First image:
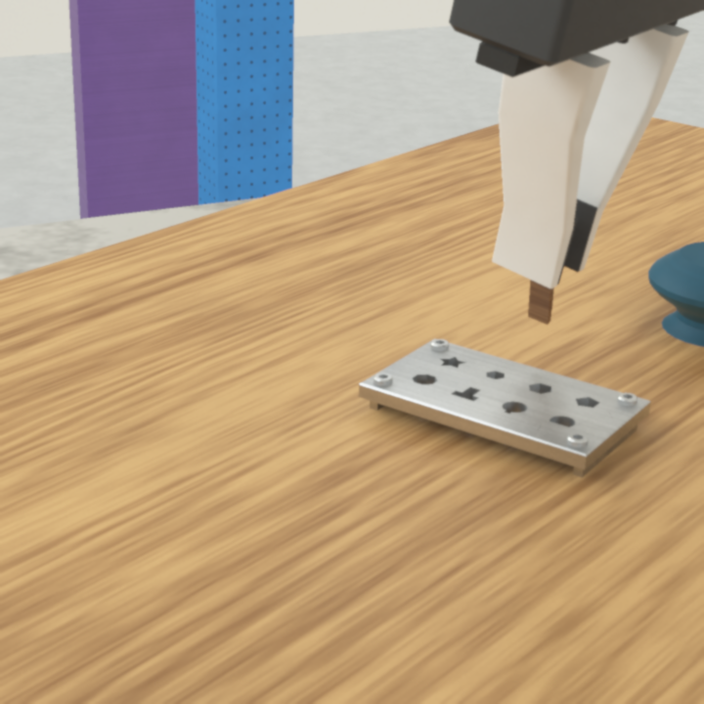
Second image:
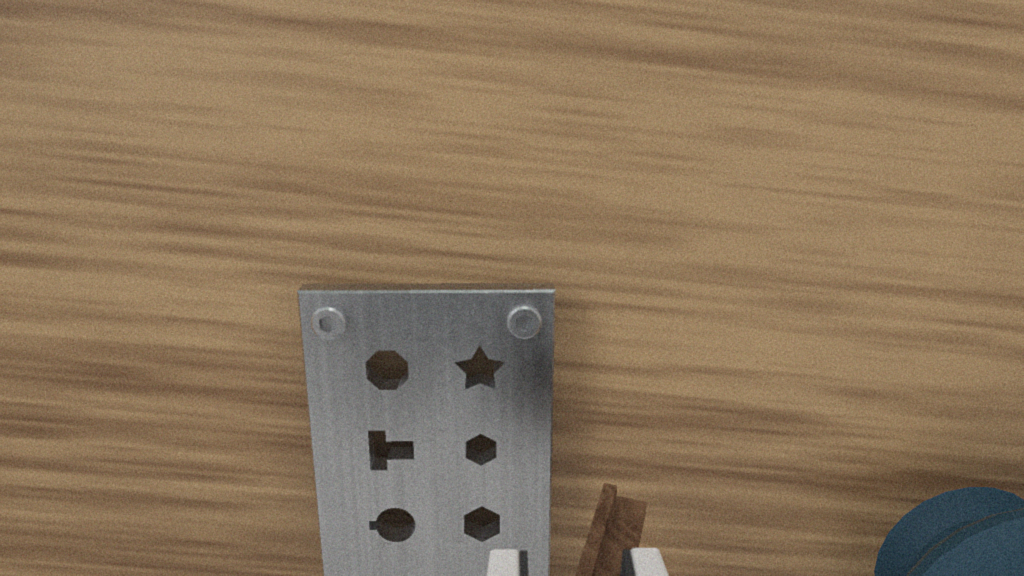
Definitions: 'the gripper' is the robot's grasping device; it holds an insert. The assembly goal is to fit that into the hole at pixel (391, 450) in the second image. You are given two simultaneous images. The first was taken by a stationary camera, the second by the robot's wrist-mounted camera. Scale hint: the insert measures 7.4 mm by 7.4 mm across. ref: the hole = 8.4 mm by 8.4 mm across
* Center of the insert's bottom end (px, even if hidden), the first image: (543,315)
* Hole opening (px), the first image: (468,393)
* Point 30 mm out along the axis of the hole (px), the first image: (474,304)
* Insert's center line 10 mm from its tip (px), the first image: (544,293)
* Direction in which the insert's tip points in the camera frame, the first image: [0.04, 0.71, 0.71]
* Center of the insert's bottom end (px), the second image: (625,502)
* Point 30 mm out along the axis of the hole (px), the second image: (361,553)
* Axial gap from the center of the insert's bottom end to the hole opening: 0.0133 m
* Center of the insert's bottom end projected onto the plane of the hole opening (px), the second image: (613,461)
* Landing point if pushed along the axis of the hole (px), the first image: (539,352)

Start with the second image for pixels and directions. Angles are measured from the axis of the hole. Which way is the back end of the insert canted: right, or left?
It's canted left.

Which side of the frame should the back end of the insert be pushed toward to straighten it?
Right

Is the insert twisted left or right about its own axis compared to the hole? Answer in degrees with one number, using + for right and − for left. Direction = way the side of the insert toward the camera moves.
0

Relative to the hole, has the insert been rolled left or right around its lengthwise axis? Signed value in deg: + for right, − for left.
0

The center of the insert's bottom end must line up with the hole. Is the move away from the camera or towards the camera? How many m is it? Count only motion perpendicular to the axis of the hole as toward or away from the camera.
0.0030 m towards

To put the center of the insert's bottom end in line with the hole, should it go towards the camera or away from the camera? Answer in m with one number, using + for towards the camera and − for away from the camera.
0.0030

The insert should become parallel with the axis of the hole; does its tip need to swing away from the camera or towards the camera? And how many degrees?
9° away

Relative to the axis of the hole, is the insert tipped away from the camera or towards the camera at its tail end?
Away

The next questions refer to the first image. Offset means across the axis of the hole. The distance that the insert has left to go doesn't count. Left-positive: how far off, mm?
-21.6 mm

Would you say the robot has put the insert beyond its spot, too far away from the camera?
Yes

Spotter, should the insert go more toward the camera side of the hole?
Yes

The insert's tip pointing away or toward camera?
away

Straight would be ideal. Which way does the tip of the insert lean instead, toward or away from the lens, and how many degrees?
Away from the lens, 21°
